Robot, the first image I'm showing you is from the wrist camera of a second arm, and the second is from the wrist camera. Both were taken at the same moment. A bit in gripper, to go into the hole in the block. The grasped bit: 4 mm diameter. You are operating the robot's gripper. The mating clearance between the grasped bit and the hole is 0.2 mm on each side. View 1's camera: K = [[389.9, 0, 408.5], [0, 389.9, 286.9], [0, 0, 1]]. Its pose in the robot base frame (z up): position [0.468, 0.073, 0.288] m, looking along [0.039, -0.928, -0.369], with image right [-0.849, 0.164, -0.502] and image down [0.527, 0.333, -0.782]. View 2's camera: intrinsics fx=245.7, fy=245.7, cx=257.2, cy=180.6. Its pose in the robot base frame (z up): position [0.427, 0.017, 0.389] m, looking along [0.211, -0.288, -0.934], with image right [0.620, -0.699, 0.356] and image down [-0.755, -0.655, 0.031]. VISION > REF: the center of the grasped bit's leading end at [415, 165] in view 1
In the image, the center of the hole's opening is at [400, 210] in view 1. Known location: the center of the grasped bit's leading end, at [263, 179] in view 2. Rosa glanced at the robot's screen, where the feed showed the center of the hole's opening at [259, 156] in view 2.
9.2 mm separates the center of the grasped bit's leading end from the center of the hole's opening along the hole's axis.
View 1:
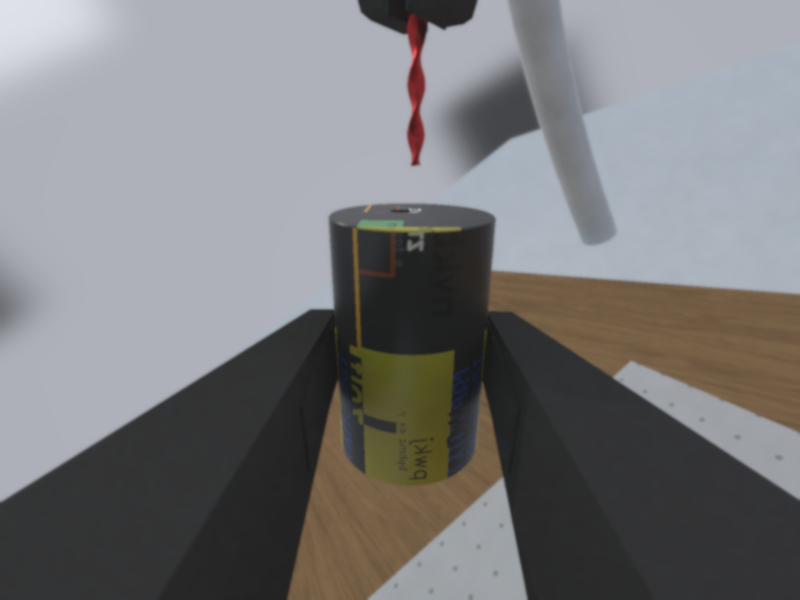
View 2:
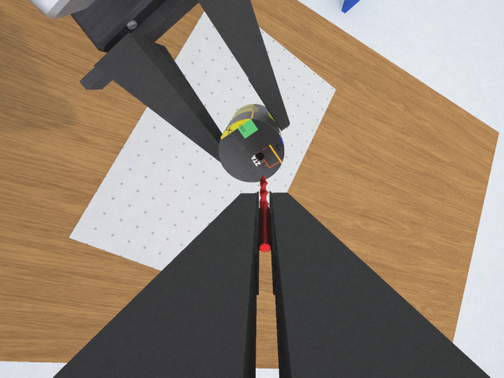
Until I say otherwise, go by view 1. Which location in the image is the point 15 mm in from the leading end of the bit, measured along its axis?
[416, 93]
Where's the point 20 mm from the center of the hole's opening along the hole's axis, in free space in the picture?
[400, 110]
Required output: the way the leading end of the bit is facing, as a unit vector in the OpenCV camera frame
[-0.01, 0.94, 0.34]
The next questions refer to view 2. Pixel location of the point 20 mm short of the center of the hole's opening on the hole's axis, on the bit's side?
[259, 171]
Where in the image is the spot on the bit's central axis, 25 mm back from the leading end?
[264, 204]
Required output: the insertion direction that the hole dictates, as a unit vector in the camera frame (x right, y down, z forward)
[0.02, -0.42, 0.91]
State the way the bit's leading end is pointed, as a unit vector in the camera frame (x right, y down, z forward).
[0.02, -0.41, 0.91]
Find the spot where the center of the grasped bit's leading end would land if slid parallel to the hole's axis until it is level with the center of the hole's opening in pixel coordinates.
[263, 172]
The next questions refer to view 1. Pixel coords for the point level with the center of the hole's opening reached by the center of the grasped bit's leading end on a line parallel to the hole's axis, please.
[414, 205]
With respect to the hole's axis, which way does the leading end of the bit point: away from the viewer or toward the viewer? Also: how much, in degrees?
0°
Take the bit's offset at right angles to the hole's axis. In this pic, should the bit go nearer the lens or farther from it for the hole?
Nearer
